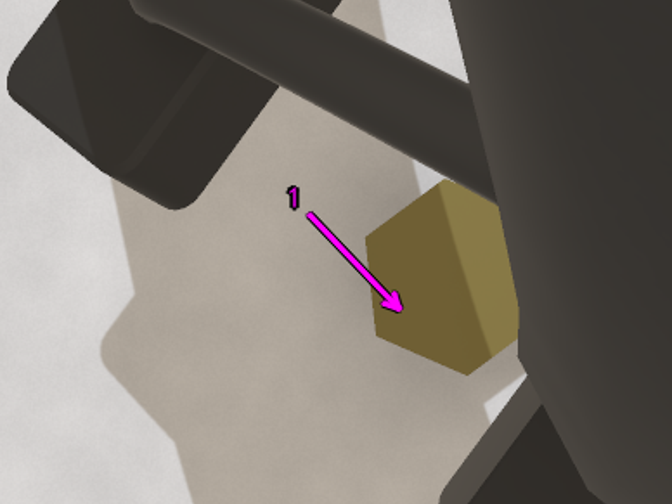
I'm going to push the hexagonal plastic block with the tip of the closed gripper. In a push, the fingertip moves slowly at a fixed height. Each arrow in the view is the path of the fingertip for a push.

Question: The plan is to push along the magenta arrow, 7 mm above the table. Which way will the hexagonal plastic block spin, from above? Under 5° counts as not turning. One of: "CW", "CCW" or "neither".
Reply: CCW
